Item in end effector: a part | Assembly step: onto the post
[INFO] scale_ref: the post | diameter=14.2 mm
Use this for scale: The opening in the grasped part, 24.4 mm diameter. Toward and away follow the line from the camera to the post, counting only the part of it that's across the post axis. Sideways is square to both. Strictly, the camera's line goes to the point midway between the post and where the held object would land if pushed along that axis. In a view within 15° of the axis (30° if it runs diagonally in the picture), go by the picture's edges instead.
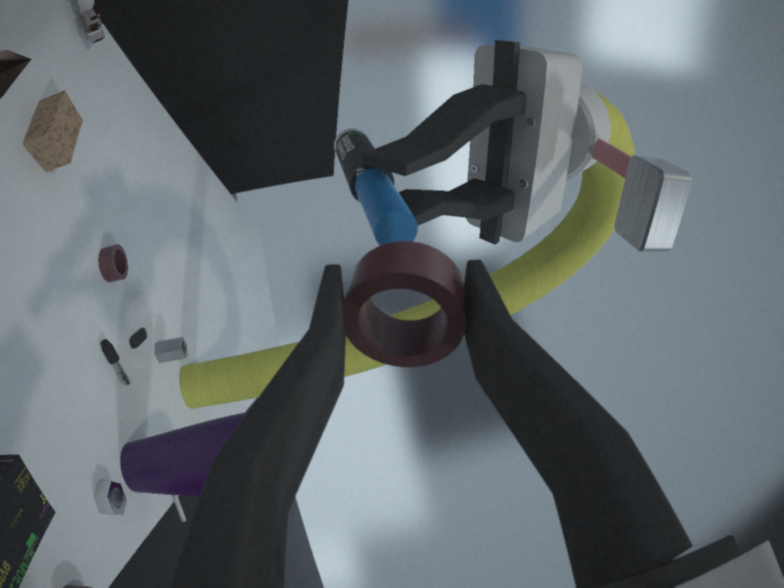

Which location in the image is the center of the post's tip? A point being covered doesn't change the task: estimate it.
(396, 231)
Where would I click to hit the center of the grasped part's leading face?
(407, 289)
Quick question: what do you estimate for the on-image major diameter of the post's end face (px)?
45 px
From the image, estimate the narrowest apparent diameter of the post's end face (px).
38 px
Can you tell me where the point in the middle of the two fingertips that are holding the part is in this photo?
(404, 294)
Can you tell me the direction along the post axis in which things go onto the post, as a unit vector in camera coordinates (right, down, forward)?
[-0.22, -0.58, 0.78]
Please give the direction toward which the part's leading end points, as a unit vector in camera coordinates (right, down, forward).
[0.11, -0.61, 0.79]
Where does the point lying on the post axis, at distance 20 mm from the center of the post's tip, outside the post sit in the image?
(413, 264)
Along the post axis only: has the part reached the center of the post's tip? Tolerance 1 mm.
No
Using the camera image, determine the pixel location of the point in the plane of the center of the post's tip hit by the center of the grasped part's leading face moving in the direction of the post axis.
(395, 262)
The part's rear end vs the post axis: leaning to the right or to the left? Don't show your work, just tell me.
Left
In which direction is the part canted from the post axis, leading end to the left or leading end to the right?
Right
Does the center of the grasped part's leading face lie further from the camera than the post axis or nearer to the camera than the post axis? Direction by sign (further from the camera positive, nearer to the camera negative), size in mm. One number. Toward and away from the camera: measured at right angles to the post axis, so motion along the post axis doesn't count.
10.8
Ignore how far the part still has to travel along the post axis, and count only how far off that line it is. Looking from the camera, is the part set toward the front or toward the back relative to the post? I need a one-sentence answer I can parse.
It is set toward the back.
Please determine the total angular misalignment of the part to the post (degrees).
19 deg
